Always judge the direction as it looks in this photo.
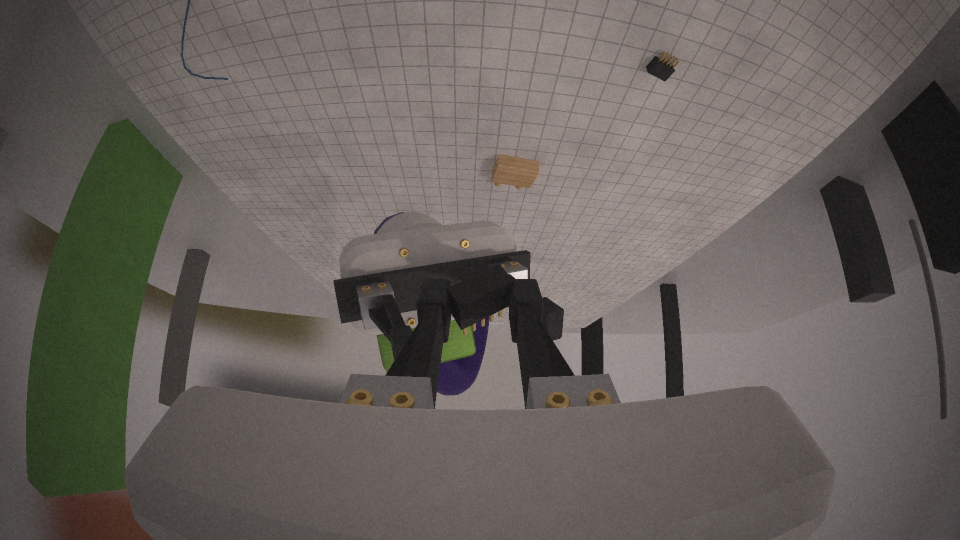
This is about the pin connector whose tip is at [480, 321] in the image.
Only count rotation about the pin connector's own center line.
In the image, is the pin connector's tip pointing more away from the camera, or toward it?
away

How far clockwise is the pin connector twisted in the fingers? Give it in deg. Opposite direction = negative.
-30

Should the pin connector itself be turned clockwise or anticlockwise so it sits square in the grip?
clockwise
